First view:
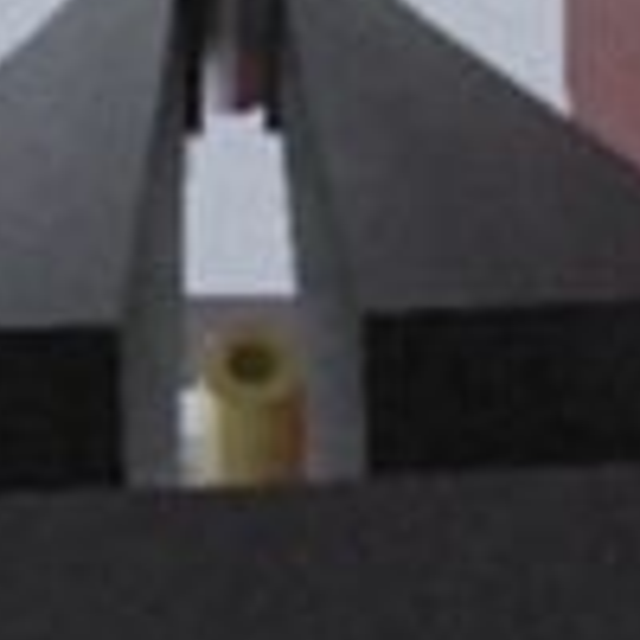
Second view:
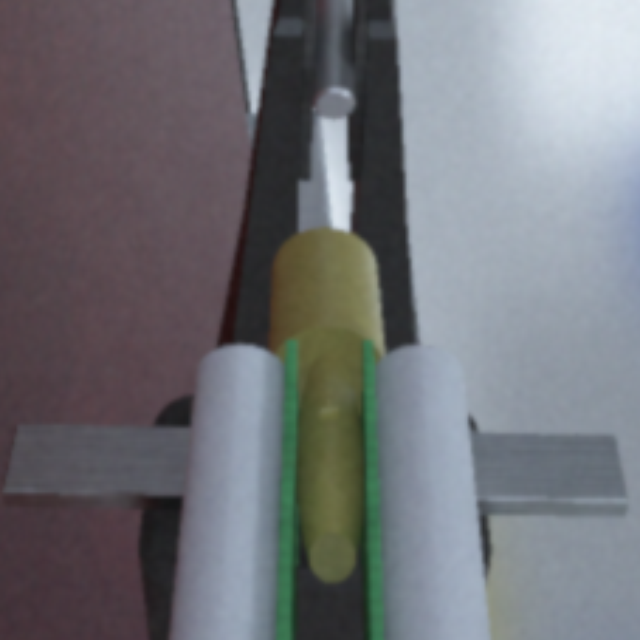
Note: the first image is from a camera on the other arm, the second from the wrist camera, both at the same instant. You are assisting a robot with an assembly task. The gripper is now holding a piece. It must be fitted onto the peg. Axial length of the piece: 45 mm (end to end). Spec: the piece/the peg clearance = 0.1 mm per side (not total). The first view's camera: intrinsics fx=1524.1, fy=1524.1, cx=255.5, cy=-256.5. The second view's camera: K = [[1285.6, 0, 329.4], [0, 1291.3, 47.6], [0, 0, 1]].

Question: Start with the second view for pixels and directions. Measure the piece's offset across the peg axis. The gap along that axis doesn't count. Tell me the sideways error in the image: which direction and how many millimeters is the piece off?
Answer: Left, 1.2 mm
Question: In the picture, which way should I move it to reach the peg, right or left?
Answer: right
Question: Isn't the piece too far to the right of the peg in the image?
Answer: No
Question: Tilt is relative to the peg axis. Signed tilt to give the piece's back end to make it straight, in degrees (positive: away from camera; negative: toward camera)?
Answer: +15°
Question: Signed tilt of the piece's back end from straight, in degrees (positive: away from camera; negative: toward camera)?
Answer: -15°
